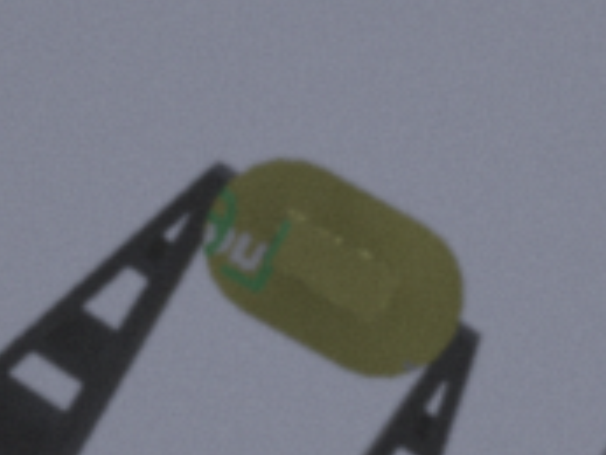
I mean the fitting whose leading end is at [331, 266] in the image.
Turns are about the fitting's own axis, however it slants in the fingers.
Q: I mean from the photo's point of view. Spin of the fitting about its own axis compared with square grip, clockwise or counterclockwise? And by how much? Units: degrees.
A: counterclockwise, 4.1°
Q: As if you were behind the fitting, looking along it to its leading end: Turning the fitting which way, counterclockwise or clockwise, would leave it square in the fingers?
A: counterclockwise
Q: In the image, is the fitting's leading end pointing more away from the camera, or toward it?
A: toward
